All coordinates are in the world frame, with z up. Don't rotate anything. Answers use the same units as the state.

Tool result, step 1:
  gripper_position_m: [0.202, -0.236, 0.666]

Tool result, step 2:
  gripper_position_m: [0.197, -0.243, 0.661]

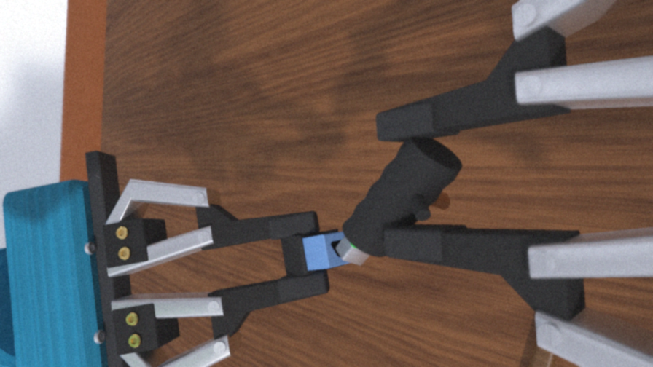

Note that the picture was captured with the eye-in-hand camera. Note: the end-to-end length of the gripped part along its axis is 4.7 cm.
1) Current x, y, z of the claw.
[0.197, -0.243, 0.661]
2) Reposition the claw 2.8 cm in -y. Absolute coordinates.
[0.197, -0.271, 0.661]
